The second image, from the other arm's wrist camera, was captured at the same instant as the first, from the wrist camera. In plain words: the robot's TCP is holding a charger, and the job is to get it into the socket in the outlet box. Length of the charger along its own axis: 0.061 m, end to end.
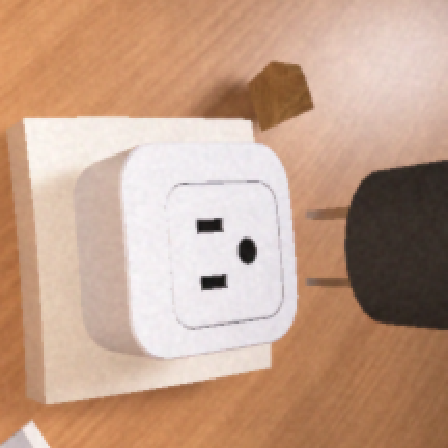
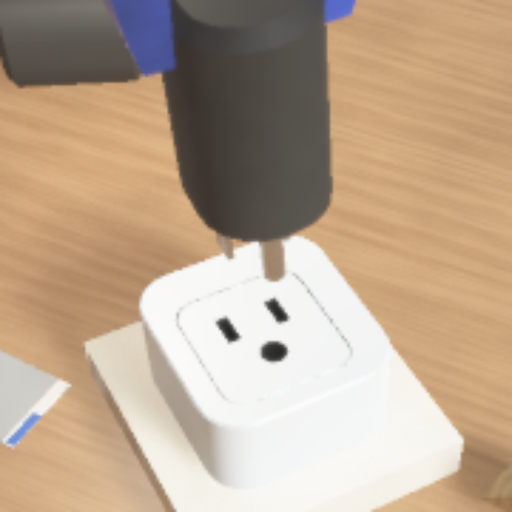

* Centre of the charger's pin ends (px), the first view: (332, 249)
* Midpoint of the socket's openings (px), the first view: (228, 252)
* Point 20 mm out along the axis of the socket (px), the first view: (285, 248)
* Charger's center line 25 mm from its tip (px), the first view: (425, 246)
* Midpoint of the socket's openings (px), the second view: (262, 334)
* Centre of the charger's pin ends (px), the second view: (263, 257)
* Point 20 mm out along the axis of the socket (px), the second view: (258, 271)
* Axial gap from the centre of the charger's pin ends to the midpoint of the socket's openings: 29.3 mm
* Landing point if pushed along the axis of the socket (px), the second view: (269, 351)
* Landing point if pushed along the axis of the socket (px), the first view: (246, 255)

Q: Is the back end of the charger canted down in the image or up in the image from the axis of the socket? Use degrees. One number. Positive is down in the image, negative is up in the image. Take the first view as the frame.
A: 2

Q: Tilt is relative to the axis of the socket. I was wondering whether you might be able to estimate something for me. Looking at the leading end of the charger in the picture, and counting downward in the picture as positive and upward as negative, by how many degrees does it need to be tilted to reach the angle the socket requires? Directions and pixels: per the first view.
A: +2°

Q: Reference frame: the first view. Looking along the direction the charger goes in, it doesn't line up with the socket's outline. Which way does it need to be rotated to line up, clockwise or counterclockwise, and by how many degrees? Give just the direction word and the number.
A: counterclockwise 4

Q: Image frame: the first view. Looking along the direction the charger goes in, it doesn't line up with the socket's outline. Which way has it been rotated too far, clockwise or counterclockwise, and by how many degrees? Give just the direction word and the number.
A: clockwise 4

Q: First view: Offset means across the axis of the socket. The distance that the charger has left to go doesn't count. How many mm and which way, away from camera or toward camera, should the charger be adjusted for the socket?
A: 5.4 mm toward the camera.

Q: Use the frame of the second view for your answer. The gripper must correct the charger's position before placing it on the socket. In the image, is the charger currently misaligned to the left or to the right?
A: To the right

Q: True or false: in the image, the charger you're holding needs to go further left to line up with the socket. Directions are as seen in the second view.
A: True

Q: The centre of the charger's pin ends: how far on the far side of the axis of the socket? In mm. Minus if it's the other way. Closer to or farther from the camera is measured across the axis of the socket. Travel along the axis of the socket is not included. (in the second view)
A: -5.3

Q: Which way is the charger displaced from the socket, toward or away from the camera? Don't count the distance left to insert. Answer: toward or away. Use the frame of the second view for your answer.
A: toward
